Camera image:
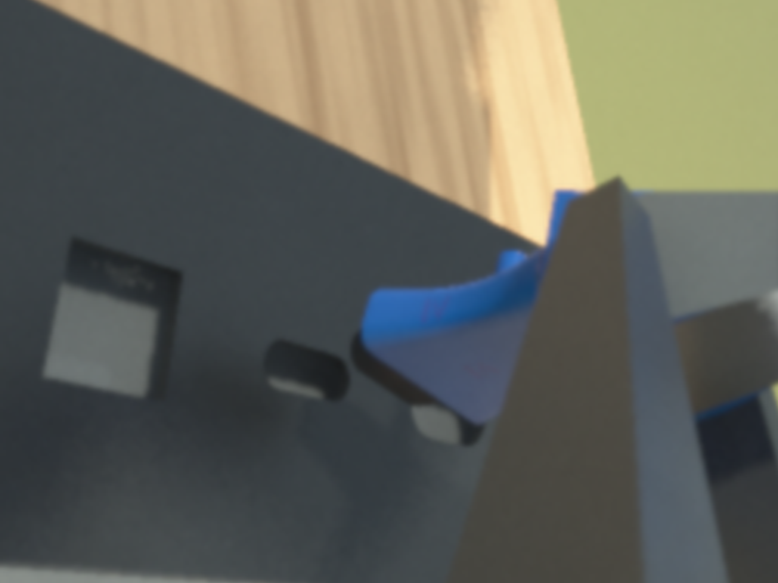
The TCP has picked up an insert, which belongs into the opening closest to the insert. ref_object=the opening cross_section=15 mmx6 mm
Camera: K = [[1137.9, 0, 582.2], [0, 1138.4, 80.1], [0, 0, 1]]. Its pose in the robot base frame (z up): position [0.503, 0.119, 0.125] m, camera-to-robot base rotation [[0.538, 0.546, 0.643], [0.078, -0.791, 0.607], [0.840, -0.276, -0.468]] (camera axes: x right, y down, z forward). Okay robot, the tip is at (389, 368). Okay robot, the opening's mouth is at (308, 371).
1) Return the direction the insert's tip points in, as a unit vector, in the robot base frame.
[0.04, 0.01, -1.00]
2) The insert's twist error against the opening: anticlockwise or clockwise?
The twist error is clockwise.
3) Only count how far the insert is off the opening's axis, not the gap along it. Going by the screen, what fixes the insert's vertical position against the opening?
Bring it higher
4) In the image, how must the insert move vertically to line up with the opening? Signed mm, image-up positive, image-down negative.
+1.7 mm
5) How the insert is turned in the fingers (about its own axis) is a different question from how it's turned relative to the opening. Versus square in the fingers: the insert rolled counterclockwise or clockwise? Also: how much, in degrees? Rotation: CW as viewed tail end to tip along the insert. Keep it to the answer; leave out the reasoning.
counterclockwise, 11°
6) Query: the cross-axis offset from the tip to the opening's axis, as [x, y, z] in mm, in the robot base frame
[-2.9, 0.3, 0.0]
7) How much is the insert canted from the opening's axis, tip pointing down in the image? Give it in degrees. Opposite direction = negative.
+1
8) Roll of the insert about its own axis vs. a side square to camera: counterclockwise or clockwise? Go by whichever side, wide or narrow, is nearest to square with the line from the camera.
clockwise
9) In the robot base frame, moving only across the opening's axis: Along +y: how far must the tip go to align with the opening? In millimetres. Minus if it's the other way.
+0.3
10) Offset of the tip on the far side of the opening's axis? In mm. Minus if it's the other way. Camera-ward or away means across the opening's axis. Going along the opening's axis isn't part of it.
+2.3
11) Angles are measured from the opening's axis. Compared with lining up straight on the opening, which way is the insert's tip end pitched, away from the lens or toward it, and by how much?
Away from the lens, 2°
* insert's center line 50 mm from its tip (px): (752, 285)
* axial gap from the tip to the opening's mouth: 11.1 mm
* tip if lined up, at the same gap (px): (374, 356)
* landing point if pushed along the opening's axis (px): (323, 382)
